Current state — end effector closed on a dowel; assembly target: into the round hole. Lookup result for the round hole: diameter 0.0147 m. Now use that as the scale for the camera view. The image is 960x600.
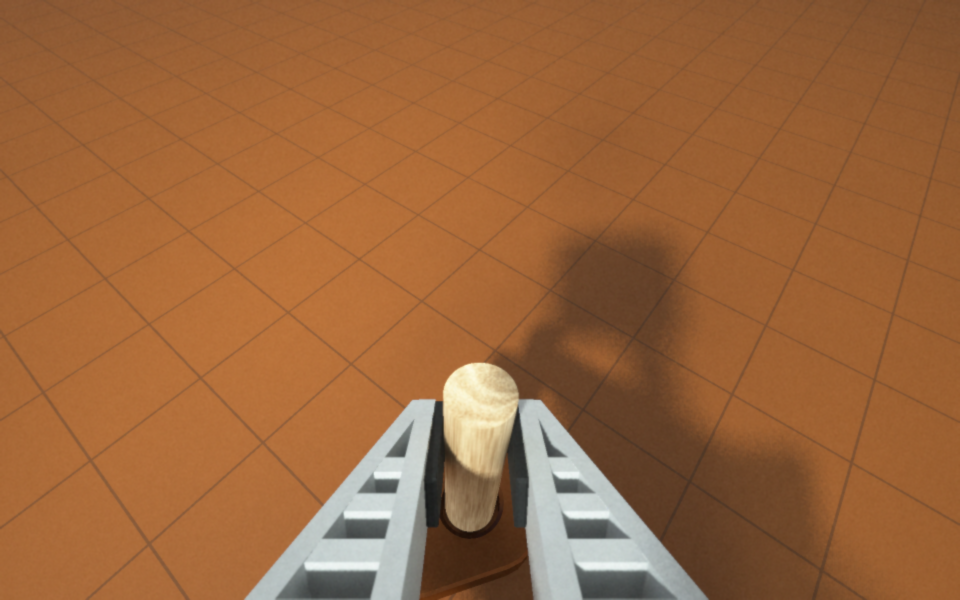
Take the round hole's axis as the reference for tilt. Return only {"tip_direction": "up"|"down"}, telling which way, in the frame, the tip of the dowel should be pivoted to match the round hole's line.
{"tip_direction": "up"}
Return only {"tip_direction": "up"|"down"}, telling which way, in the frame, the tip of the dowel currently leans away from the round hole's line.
{"tip_direction": "down"}
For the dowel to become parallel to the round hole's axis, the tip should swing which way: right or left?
right
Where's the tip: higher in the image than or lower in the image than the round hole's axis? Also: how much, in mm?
1.9 mm lower
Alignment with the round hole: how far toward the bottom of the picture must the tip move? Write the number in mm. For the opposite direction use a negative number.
-1.9
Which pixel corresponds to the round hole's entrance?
(470,501)
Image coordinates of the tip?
(469,504)
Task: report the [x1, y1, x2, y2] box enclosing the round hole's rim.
[440, 471, 499, 534]
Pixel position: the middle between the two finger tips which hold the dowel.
(476,420)
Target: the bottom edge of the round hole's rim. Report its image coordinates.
(470,534)
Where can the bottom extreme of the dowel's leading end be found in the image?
(469,531)
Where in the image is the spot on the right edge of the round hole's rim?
(499,501)
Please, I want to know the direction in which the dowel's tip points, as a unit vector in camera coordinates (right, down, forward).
[-0.04, 0.68, 0.74]
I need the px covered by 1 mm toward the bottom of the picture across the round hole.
4.3
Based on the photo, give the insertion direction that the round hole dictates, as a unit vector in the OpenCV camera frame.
[0.00, 0.62, 0.79]
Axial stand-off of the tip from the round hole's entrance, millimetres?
Unclear when looking along the axis: about 0 to 13 mm. A side view would help.
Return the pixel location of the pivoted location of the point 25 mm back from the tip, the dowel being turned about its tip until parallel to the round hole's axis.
(468,471)
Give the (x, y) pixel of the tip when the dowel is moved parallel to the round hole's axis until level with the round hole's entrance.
(470,509)
